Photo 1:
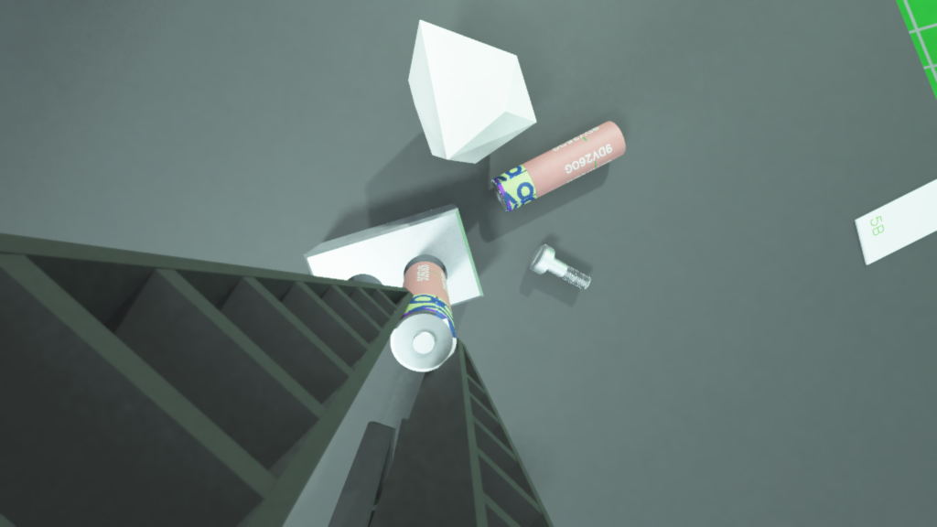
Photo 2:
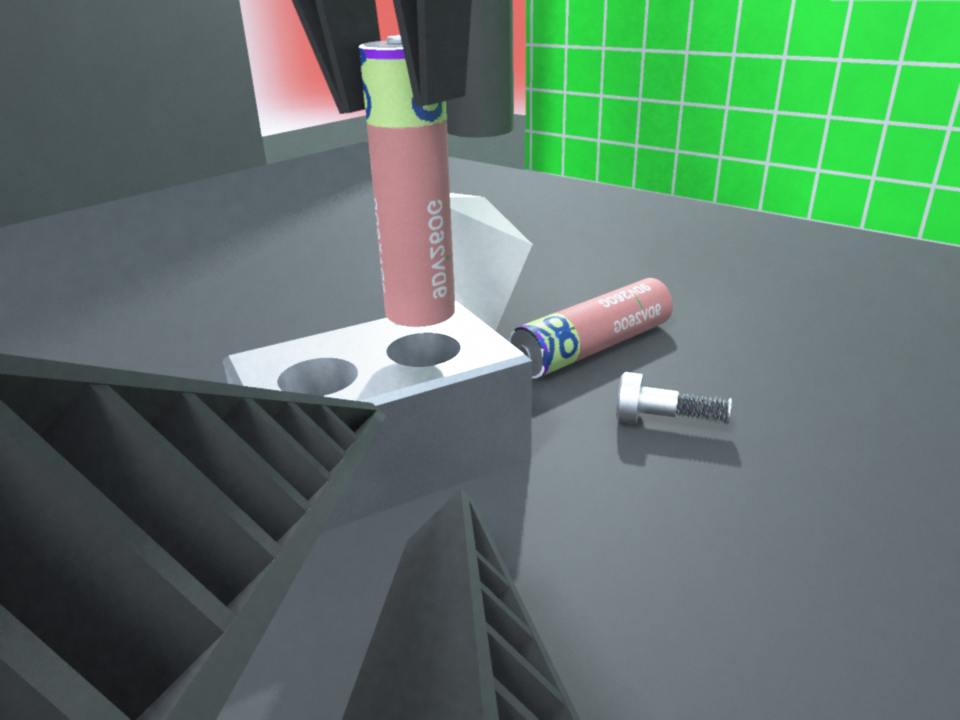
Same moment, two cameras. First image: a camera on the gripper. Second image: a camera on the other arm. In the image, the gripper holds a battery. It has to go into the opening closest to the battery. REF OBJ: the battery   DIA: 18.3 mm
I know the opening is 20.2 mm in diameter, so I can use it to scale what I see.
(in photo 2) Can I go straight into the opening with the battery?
Yes. It's lined up and straight, so guide it straight in.
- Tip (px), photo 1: (425, 281)
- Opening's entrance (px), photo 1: (425, 276)
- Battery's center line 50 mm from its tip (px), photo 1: (424, 322)
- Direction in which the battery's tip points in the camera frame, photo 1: [-0.10, -0.21, 0.97]
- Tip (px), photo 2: (420, 313)
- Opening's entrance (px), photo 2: (423, 348)
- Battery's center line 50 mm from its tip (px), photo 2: (406, 114)
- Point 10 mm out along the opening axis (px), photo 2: (421, 314)
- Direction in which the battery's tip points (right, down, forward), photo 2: [0.03, 0.88, 0.48]
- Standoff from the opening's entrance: 11 mm
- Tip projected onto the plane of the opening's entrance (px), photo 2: (423, 348)
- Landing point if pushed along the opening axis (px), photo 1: (425, 276)
